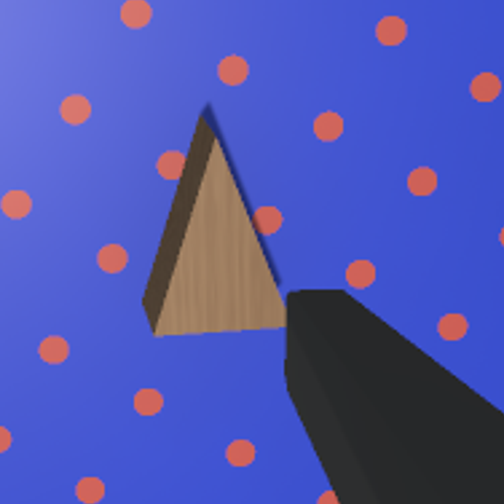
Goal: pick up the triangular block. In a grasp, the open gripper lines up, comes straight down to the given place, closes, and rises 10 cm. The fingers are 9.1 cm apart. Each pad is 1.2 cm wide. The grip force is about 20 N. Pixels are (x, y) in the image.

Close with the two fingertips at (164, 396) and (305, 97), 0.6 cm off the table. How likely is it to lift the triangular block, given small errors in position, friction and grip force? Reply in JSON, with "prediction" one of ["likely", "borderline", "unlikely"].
{"prediction": "borderline"}
